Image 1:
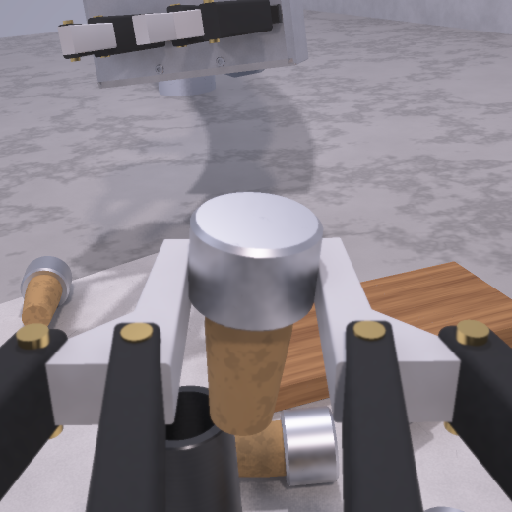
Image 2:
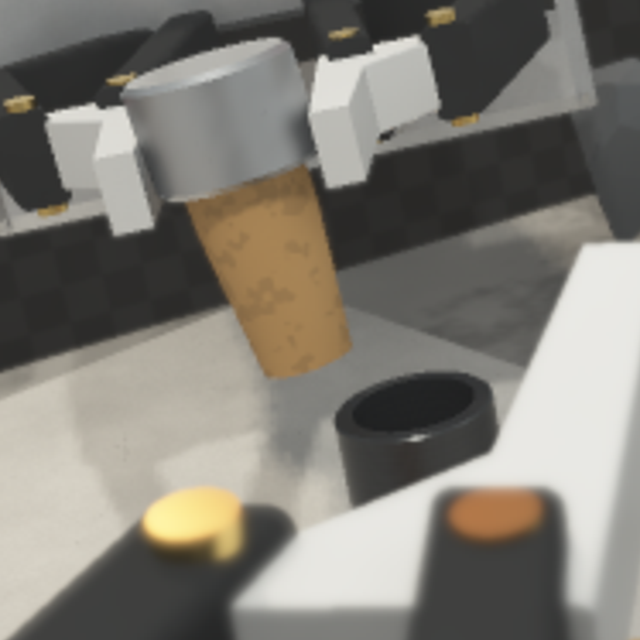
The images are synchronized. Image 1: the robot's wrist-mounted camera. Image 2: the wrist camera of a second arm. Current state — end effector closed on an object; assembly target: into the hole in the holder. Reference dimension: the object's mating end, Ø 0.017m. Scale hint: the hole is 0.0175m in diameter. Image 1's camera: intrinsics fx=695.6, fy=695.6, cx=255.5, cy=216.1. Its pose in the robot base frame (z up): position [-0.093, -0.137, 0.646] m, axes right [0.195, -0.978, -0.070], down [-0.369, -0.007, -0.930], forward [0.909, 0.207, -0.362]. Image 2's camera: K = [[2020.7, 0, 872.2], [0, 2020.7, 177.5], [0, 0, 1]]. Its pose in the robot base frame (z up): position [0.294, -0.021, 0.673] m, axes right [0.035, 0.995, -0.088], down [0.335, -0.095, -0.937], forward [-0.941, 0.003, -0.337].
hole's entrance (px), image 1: (181, 414)
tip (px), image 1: (241, 412)
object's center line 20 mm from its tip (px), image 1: (247, 335)
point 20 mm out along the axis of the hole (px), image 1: (171, 337)
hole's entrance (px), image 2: (413, 404)
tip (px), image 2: (308, 359)
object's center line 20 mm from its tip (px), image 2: (263, 232)
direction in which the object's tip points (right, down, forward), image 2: [0.25, 0.93, 0.26]
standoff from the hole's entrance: 6 mm
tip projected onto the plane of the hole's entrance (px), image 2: (315, 396)
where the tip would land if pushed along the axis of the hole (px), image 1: (243, 436)
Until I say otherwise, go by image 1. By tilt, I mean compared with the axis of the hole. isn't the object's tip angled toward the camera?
no
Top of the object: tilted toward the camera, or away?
Toward
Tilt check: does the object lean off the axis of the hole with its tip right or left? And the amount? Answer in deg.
7.2° left
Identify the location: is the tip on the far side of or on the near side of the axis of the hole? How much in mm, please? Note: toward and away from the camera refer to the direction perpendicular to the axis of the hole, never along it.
10 mm to the near side
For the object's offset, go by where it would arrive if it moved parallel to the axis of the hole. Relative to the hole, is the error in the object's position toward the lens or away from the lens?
Toward the lens
